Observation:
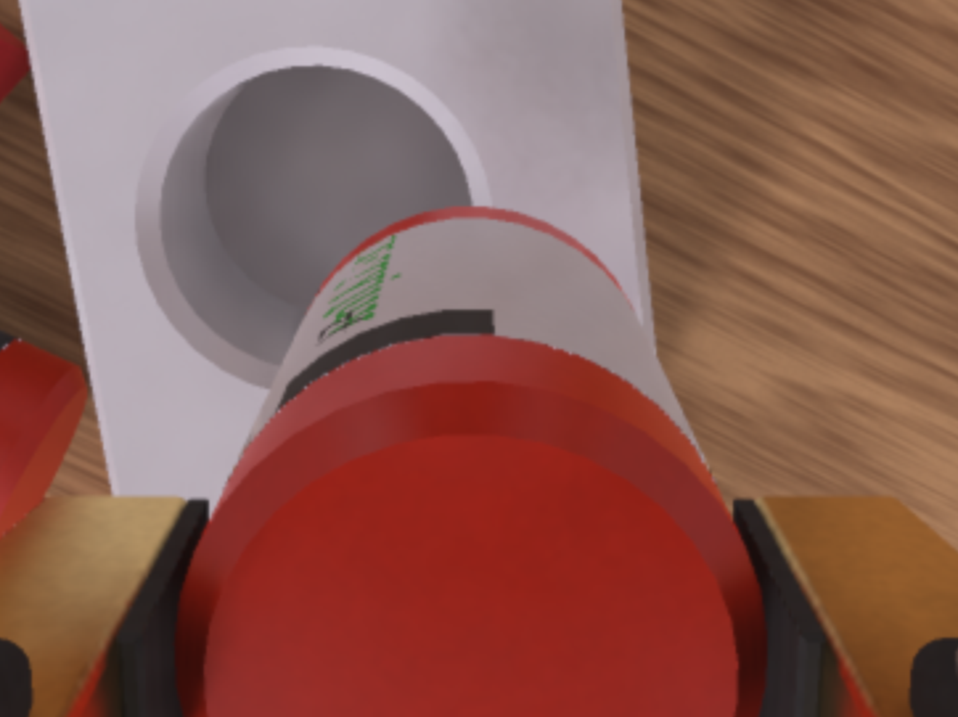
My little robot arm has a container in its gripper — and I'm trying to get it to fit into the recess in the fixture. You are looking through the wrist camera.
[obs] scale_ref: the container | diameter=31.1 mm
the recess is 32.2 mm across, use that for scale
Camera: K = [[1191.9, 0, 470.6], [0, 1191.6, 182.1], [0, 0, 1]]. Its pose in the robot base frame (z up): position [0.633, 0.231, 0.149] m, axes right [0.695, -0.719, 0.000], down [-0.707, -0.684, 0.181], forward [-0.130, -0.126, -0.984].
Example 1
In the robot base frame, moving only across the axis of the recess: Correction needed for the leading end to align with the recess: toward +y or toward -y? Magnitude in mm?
+y, 18.3 mm
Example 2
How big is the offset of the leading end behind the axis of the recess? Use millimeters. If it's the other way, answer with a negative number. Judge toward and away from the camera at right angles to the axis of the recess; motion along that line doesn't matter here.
5.7
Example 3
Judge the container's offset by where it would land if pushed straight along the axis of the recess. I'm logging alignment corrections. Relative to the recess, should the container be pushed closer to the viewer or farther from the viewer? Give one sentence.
It should be pushed closer to the viewer.
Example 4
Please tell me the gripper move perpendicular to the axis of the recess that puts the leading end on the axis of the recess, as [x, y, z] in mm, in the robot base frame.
[-3.9, 18.3, 0.0]
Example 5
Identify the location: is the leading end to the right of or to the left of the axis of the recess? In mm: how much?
right, 17.8 mm
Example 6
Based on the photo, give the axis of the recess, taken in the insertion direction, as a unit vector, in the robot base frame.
[0.00, 0.00, -1.00]
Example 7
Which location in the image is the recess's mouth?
(314, 226)
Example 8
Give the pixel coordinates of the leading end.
(471, 370)
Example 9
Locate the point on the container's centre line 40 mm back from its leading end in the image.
(471, 606)
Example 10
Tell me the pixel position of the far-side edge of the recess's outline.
(279, 373)
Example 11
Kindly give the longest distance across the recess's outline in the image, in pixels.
320 px
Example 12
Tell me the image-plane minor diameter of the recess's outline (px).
307 px
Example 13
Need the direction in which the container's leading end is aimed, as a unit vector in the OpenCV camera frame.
[0.00, -0.18, 0.98]
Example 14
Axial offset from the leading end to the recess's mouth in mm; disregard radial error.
Unclear when looking along the axis: about 12 to 25 mm. A look from the side would help.
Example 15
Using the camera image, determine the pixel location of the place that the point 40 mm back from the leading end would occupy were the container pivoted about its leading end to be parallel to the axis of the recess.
(471, 606)
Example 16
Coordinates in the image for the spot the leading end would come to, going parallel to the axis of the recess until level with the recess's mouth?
(471, 321)
